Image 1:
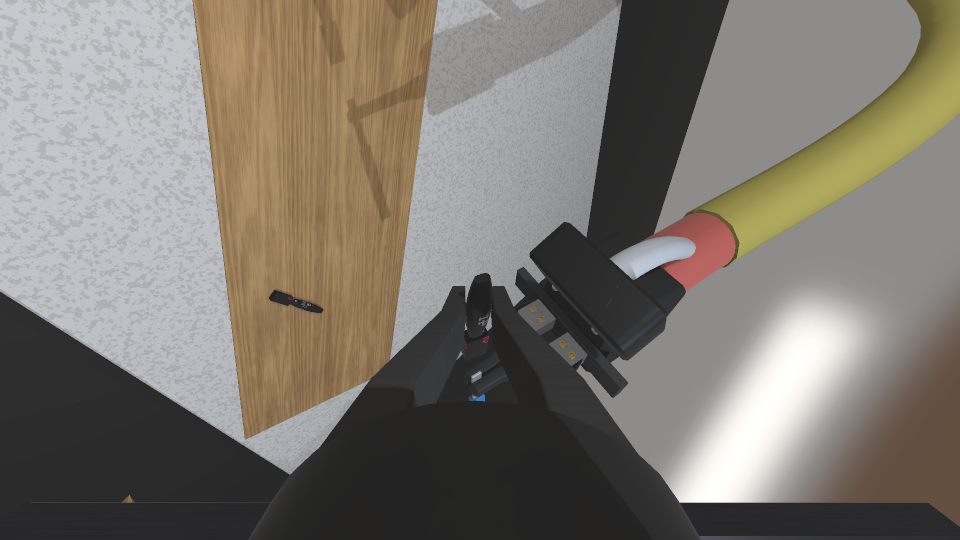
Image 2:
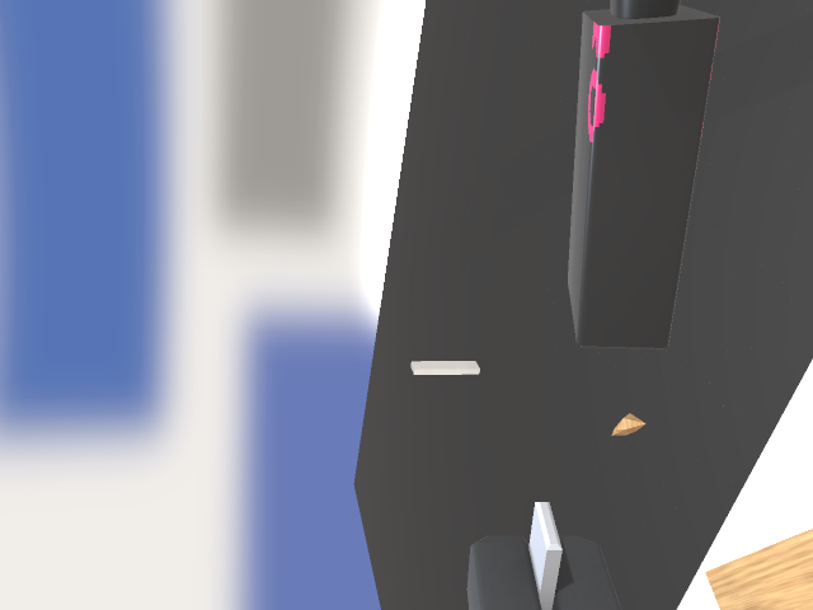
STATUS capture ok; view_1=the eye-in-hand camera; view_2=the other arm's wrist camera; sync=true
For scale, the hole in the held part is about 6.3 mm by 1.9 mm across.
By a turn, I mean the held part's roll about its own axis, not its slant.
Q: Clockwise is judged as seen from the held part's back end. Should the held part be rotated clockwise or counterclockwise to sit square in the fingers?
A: clockwise
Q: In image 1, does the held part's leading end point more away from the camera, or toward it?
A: away
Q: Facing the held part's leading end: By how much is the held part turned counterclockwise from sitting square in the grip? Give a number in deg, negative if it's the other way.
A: -23.2
